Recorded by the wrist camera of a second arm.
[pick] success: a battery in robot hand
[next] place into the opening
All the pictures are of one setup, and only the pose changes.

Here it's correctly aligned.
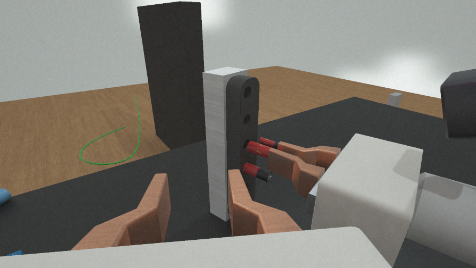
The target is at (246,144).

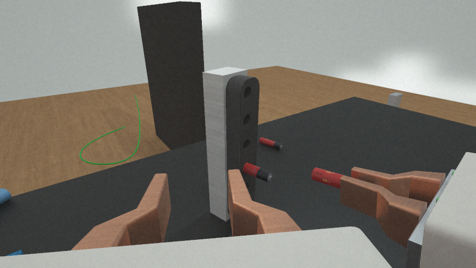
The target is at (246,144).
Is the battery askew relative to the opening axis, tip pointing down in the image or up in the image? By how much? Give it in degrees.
3° down
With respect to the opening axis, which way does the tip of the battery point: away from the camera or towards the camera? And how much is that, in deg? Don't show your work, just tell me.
16° away
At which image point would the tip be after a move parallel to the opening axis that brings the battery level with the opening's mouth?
(243,148)
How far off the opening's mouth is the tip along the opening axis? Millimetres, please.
71 mm

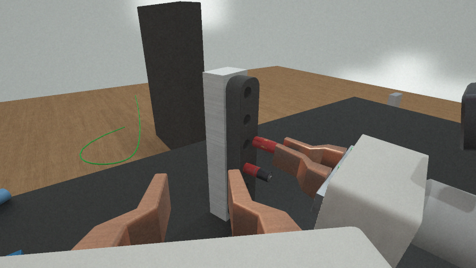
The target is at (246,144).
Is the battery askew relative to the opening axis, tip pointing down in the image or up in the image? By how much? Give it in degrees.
1° up
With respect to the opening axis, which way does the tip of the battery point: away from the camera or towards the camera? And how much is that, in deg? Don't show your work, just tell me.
1° away
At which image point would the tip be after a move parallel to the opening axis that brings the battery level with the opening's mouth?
(249,139)
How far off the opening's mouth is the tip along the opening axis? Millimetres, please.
7 mm

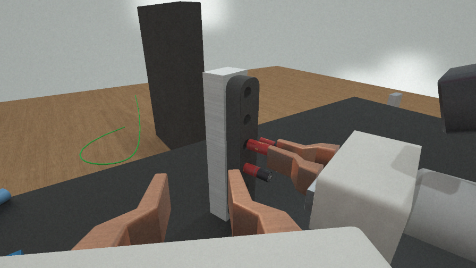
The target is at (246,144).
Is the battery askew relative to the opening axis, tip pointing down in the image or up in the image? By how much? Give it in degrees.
1° down
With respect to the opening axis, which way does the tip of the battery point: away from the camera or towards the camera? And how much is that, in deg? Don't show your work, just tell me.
2° away
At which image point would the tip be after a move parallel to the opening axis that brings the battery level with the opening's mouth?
(247,143)
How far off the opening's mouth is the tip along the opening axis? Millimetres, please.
2 mm

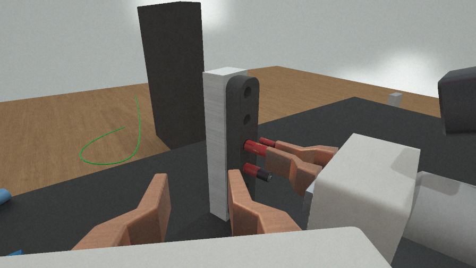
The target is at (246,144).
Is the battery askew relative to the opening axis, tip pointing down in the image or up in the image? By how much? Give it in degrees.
0°
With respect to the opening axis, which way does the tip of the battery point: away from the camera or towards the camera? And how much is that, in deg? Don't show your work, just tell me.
0°
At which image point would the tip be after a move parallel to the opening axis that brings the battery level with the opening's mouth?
(245,144)
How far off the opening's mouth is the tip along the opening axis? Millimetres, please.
2 mm

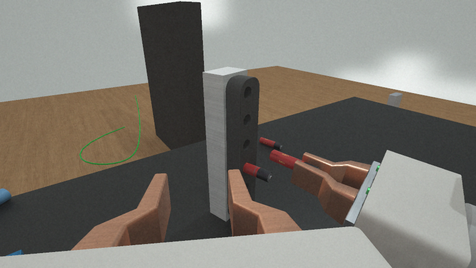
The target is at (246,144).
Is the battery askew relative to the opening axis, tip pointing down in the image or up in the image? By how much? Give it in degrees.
3° up
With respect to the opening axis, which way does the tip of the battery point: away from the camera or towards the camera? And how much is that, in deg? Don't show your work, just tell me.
5° away
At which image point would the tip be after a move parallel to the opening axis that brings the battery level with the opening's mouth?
(247,146)
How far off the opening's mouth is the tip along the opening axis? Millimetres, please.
28 mm

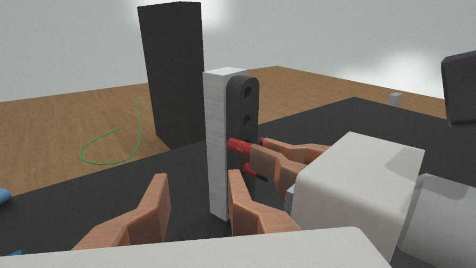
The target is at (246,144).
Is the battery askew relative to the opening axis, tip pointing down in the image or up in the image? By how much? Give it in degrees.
1° down
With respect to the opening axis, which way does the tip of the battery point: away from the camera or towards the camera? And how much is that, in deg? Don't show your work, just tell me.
5° towards
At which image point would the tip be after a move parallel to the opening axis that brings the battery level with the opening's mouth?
(228,142)
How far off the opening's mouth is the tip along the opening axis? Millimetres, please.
1 mm

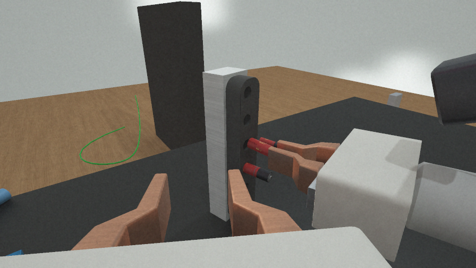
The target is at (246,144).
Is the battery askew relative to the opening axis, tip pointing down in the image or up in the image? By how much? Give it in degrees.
5° up
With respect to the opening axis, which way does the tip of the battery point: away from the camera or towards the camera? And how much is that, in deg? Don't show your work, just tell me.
3° towards
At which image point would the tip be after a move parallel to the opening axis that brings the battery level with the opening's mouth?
(247,141)
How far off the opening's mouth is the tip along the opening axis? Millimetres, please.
3 mm
